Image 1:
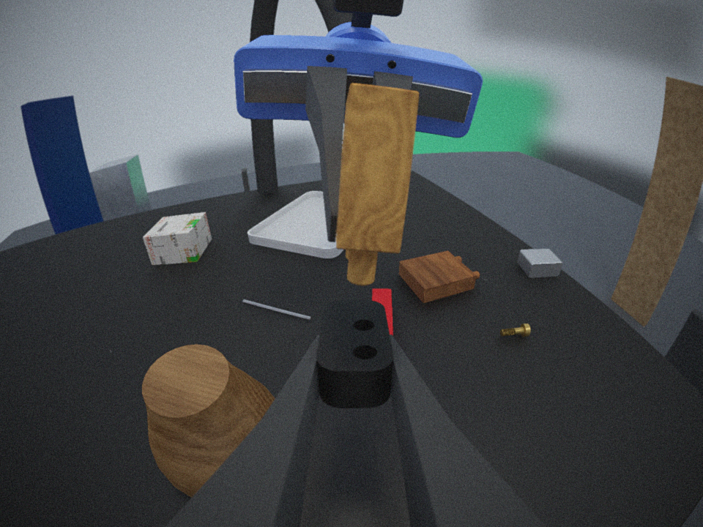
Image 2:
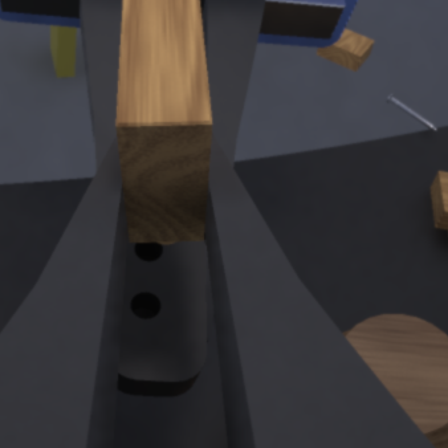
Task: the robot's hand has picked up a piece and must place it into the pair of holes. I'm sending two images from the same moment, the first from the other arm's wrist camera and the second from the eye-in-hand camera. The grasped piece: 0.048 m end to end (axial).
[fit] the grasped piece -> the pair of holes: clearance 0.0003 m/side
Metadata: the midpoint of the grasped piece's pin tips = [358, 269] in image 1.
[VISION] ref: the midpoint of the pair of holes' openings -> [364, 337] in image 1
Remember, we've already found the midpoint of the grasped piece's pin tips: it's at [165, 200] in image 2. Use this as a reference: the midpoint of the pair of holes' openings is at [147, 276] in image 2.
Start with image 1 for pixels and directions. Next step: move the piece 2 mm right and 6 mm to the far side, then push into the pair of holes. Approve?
Not yet. Swing the piece's tail end 6° left, pivoting on its tip. Twist it 2° clockwise, as seen from its tail end. Then make that move, and push it straight in.
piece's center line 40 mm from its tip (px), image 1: [373, 126]
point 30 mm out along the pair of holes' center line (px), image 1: [364, 254]
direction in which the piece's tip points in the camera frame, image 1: [-0.09, 0.93, 0.35]
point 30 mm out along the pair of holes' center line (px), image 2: [156, 218]
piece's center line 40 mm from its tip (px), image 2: [163, 78]
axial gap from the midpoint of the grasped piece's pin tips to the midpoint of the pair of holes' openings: 28 mm
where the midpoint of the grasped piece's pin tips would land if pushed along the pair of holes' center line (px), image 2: [155, 256]
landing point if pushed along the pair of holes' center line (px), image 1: [358, 348]
